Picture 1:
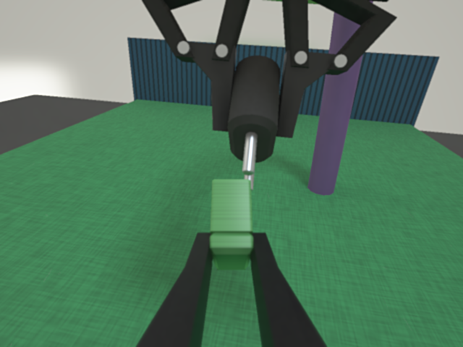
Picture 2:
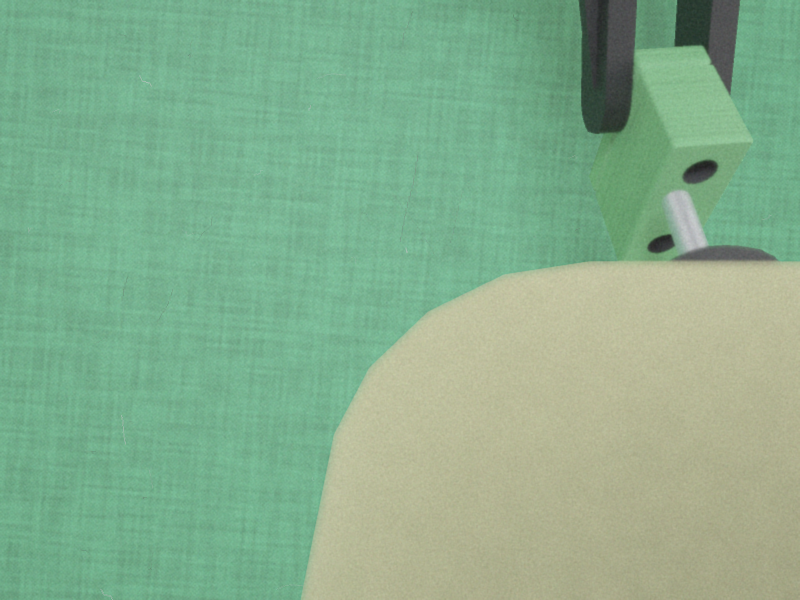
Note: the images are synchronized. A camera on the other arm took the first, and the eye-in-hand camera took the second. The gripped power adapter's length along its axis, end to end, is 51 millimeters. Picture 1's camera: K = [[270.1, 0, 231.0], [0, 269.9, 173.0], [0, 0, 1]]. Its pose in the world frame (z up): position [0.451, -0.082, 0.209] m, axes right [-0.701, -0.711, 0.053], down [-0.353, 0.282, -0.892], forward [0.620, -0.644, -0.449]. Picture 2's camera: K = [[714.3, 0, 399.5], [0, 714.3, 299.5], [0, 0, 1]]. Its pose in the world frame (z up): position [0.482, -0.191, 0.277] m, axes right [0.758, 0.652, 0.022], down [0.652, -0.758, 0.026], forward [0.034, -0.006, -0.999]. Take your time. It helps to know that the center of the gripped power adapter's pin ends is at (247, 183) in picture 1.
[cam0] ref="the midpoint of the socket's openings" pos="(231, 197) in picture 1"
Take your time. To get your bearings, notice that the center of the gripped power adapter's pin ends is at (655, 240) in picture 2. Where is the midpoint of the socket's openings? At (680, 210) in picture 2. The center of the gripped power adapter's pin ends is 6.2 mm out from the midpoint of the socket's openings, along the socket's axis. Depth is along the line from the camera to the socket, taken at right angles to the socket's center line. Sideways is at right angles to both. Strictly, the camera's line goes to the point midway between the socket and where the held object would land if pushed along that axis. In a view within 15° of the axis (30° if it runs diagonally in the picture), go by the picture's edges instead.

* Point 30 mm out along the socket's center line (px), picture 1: (231, 135)
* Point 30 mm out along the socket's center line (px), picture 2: (744, 361)
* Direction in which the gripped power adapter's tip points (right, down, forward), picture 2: [0.00, -0.78, 0.63]
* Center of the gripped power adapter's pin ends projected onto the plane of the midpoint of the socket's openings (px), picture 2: (644, 211)
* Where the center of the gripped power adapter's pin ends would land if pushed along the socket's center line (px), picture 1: (248, 197)
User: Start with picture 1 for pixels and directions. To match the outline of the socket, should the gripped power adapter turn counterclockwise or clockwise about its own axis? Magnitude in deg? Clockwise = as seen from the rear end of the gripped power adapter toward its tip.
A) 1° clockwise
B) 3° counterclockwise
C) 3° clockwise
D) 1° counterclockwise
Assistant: B
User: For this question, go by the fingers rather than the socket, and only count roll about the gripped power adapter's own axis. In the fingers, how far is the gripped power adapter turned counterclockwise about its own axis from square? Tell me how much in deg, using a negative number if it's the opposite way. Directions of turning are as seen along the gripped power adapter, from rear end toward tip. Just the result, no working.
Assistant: -3
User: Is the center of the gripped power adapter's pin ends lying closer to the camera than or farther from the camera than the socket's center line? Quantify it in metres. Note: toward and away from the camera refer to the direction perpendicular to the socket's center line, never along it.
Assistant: 0.000 m
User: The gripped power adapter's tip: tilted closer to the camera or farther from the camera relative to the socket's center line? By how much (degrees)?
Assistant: 5° farther
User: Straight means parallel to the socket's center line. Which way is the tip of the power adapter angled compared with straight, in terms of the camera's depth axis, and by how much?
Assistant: Away from the camera, 5°
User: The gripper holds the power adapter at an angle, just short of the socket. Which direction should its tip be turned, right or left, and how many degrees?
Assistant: Right, 7 degrees
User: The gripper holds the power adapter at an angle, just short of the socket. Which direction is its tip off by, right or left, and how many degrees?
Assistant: Left, 7 degrees
